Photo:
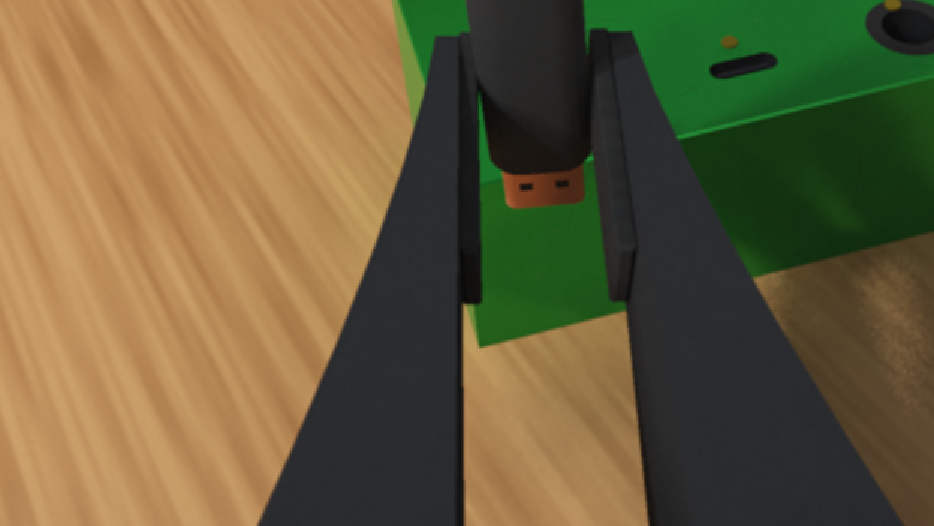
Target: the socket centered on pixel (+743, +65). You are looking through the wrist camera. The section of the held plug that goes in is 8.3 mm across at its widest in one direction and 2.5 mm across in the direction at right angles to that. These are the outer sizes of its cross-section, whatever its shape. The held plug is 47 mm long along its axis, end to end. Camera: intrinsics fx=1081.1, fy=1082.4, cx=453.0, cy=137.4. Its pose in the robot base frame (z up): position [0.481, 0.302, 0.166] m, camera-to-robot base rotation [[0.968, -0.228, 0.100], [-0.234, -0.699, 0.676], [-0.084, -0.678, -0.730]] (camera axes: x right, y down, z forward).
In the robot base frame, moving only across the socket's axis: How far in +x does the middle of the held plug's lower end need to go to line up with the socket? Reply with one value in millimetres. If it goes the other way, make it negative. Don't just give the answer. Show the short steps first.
Move right ≈ 21.0 mm, along [0.92, -0.40, 0.00]
Move away from the camera ≈ 30.5 mm, along [0.40, 0.92, 0.00]
x: 21.0 × 0.92 + 30.5 × 0.4 = 31.5 mm
Final answer: 31.5
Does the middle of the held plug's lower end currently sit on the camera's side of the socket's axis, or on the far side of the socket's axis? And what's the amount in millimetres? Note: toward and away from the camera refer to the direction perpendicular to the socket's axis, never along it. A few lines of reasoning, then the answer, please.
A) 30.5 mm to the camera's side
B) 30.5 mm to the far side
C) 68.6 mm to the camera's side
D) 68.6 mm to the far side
Tip at [545, 199], socket at [743, 65]
Gap along the axis ≈ 7.9 mm
Pushed straight in, it lands at [547, 244]
Its miss has a component of 191.8 px towards the camera
Scale that way ≈ 6.29 px/mm
Offset = 191.8 / 6.29 = 30.5 mm
Final answer: A
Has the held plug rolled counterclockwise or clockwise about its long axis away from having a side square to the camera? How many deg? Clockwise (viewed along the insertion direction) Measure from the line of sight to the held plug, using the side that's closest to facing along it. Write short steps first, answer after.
Across its tip, its midline runs from [507, 202] to [585, 195]
Square to the camera, that would run from [507, 203] to [584, 195]
So it's rolled about 1° clockwise
Final answer: 1° clockwise
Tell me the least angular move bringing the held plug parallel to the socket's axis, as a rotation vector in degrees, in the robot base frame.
[4, 2, 0]
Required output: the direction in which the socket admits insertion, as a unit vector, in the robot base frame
[0.00, 0.00, -1.00]
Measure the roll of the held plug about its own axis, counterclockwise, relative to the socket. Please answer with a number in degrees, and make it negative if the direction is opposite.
-14
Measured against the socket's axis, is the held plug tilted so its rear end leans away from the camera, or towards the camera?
Away
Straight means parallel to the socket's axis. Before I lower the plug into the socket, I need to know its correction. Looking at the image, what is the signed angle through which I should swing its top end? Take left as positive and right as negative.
-3°
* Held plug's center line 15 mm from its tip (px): [534, 91]
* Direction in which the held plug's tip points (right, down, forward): [0.13, 0.72, 0.68]
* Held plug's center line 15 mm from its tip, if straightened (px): [542, 98]
